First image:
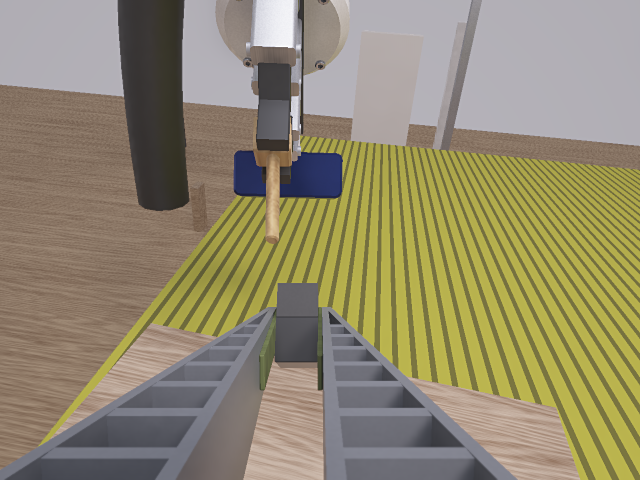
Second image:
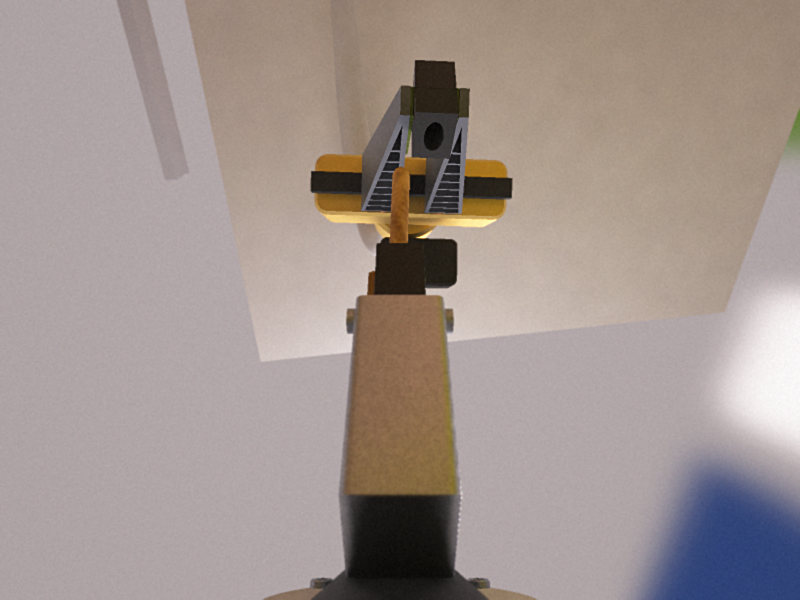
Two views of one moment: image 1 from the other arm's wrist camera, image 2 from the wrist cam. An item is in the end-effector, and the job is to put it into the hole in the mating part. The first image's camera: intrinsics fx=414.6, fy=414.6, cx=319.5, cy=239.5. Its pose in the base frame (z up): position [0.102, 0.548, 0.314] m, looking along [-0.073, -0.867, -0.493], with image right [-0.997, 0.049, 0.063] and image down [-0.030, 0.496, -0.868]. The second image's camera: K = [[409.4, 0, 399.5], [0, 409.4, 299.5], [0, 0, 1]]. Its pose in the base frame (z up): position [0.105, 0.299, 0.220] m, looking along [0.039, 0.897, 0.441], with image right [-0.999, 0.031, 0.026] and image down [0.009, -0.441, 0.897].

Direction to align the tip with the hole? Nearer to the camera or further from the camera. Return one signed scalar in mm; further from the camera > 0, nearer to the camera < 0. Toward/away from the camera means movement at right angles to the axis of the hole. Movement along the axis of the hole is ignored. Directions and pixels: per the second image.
4
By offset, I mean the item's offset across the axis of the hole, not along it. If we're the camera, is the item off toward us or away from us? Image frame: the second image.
toward us
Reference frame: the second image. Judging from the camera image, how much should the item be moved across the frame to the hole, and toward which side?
10 mm toward the right
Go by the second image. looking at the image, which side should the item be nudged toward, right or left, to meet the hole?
right
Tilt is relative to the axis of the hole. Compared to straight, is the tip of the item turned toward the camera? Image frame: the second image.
Yes
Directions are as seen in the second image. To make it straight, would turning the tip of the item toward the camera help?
No
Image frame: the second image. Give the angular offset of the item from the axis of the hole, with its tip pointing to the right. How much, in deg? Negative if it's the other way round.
2
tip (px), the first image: (272, 240)
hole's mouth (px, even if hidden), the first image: (299, 290)
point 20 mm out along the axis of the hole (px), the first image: (300, 235)
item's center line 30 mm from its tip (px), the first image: (273, 163)
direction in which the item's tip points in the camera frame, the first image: [0.02, 0.96, -0.27]
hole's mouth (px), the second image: (433, 136)
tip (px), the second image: (401, 176)
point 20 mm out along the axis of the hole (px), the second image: (435, 187)
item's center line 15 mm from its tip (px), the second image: (399, 222)
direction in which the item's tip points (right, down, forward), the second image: [0.03, -0.95, 0.32]
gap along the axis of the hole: 19 mm
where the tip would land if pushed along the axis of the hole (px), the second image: (401, 127)
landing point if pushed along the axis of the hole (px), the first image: (269, 292)
